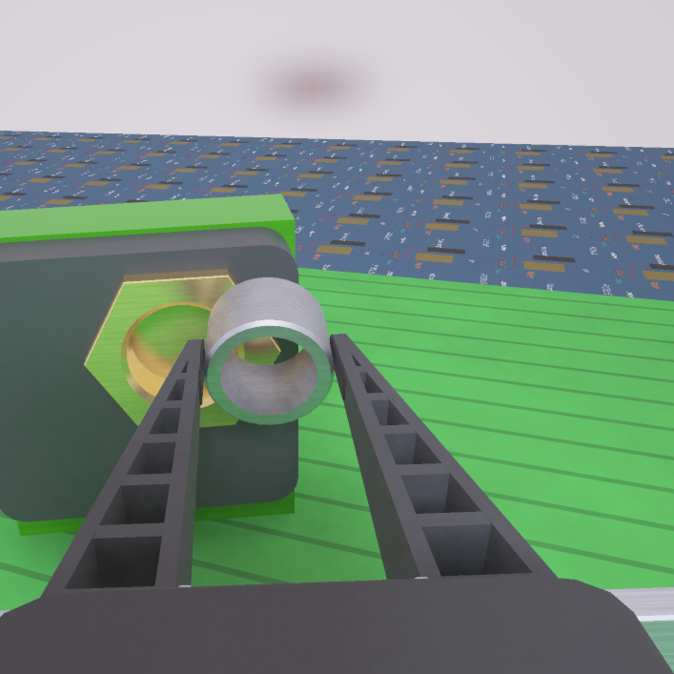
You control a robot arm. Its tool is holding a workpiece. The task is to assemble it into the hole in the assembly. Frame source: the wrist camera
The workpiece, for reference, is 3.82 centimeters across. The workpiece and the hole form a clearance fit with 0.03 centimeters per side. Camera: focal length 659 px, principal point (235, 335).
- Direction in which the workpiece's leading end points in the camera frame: [0.01, -0.55, 0.84]

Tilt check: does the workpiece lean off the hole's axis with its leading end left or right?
Right

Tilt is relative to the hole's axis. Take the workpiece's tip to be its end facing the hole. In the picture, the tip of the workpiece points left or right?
right
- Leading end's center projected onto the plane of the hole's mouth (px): (263, 316)
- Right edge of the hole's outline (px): (238, 351)
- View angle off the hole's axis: 29 degrees
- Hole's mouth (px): (183, 358)

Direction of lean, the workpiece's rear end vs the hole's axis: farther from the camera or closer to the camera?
Farther
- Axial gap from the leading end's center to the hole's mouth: 9.9 mm

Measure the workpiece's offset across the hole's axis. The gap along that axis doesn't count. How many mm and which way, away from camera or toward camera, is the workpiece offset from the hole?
12.2 mm toward the camera.

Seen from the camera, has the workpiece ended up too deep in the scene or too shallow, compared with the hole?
Too shallow
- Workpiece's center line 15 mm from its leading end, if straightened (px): (272, 351)
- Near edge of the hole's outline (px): (175, 308)
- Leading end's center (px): (266, 329)
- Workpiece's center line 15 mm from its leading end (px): (267, 356)
